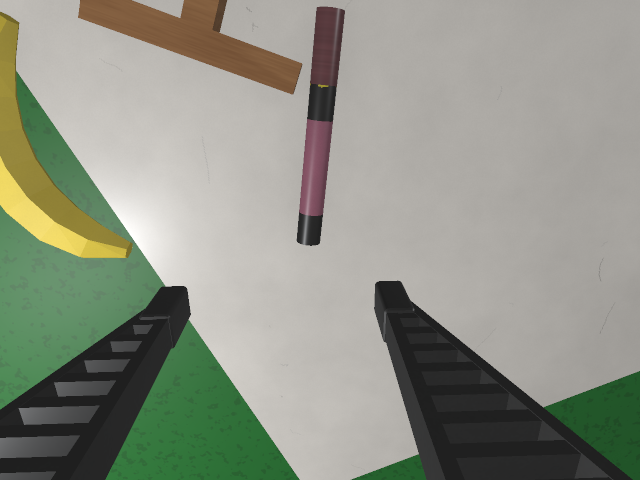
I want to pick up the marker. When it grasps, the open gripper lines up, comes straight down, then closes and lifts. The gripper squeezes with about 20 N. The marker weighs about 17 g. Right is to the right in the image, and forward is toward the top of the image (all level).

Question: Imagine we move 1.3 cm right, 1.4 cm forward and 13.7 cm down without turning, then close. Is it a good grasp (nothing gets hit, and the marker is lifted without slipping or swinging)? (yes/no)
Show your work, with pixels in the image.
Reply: Open fingertips: (266, 174) and (363, 172)
Their height above the table: 1.4 cm
Way in: clear.
The fingers overlap it by 0.2 cm from their tips.
They meet a corner or a slope.
That's too steep for friction to hold.
Answer: no

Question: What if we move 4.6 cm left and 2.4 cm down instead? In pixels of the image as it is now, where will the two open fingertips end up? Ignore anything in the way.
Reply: (85, 271) and (246, 267)

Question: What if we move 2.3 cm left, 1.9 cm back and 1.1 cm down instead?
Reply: (141, 332) and (306, 328)
